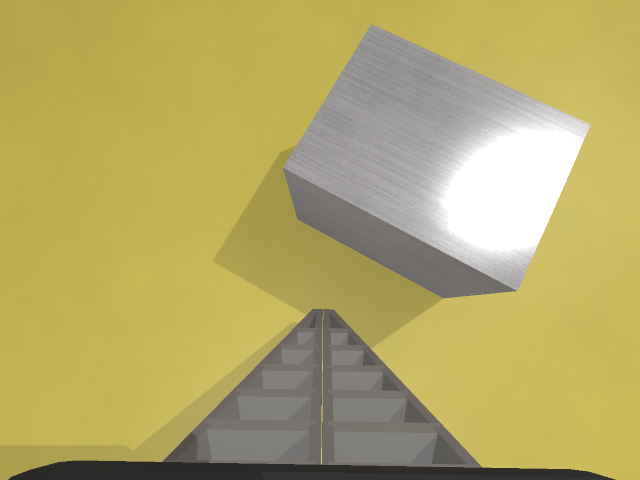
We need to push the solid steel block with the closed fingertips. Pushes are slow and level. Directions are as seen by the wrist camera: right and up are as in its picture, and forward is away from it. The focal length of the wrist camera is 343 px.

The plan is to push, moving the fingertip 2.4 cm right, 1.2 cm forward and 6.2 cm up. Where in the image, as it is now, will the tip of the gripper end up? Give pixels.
[381, 158]

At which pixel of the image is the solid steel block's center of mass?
[413, 181]

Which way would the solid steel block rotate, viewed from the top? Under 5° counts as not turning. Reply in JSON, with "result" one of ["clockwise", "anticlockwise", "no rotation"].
{"result": "clockwise"}

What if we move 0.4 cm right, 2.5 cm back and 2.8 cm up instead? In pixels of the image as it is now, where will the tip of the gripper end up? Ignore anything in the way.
[337, 239]

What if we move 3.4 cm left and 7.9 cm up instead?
[231, 104]

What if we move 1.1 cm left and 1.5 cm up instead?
[294, 275]
